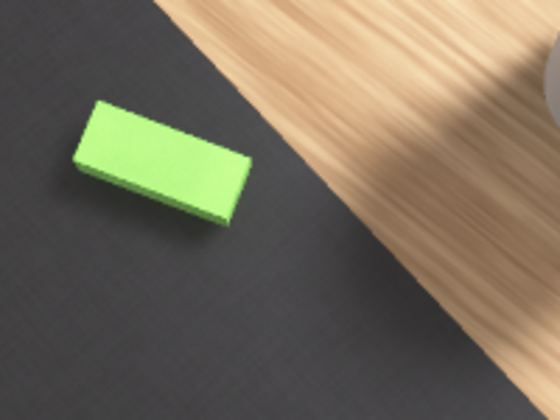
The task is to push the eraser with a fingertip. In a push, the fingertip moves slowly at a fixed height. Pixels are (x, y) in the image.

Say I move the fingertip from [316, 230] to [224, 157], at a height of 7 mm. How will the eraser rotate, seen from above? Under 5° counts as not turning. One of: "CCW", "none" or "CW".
CCW

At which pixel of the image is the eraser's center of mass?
[163, 164]
